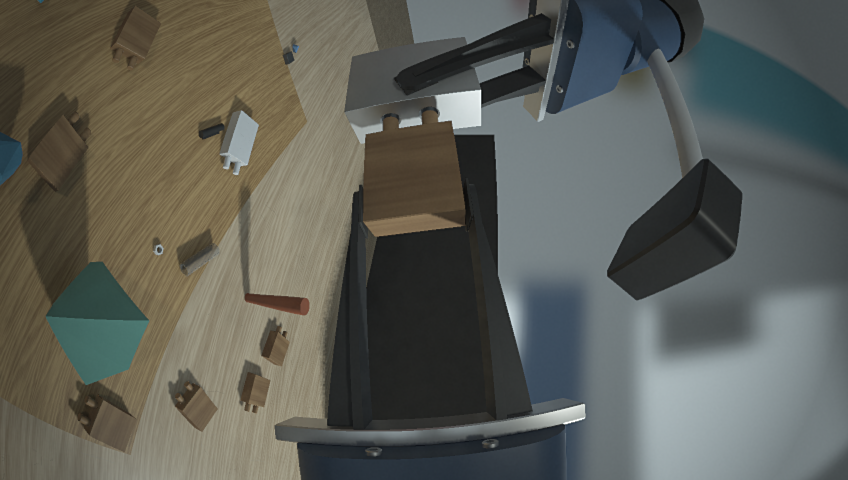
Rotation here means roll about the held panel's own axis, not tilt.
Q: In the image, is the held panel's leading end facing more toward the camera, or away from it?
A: Away
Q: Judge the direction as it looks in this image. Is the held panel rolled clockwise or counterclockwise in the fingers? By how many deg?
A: 8° counterclockwise
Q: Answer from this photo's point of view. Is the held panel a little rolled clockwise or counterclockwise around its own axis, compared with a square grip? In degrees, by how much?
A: 8° counterclockwise
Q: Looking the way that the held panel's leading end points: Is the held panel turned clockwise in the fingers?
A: No
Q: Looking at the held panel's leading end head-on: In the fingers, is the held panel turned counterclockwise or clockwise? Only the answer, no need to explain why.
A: Clockwise
